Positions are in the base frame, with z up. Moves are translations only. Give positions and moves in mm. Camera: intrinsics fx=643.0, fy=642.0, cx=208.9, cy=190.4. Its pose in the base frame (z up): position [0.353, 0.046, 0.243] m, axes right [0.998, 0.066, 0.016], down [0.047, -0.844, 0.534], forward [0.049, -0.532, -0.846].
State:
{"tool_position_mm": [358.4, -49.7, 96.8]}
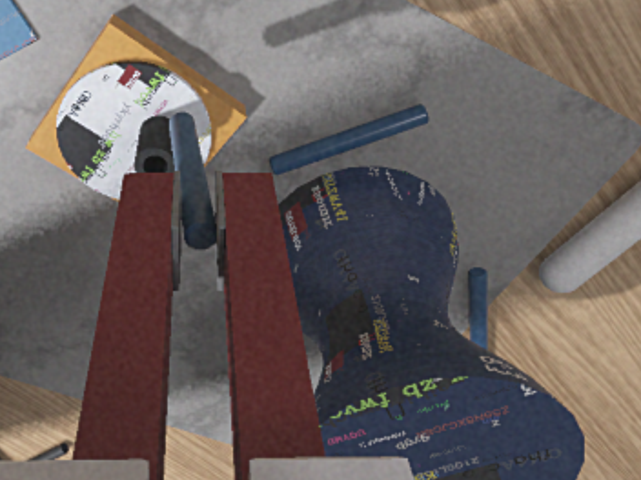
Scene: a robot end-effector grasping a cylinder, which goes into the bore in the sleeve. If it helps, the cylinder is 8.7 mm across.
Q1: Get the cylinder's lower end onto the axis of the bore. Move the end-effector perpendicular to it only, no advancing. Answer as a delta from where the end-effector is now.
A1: [-8.7, -20.5, 0.0]
